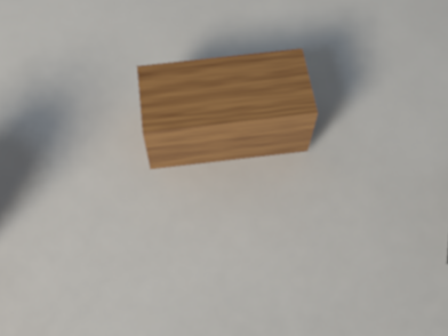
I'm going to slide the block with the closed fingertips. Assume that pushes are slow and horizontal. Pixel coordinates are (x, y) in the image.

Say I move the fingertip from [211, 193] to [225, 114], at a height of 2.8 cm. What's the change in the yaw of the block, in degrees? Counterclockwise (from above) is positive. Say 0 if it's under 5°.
0
